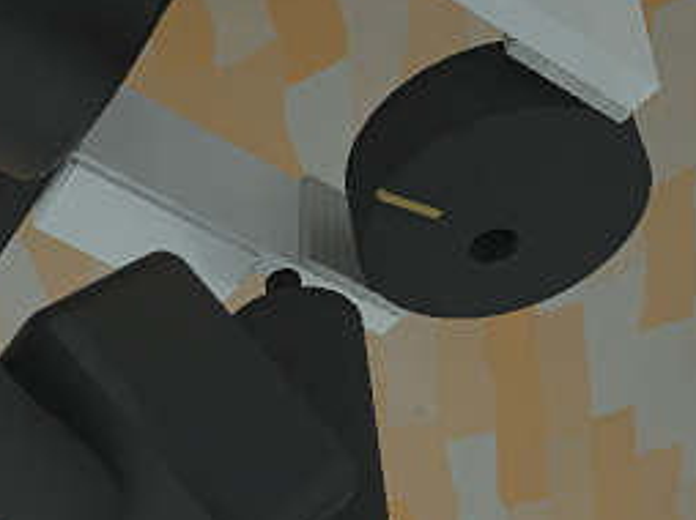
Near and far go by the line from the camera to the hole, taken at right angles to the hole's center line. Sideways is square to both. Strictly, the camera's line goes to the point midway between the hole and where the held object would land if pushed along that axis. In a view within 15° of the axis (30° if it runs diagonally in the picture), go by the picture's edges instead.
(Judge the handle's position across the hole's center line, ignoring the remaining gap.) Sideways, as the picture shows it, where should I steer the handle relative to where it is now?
Further right

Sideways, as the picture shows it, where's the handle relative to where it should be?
Too far left

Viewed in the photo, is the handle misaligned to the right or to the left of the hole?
Left
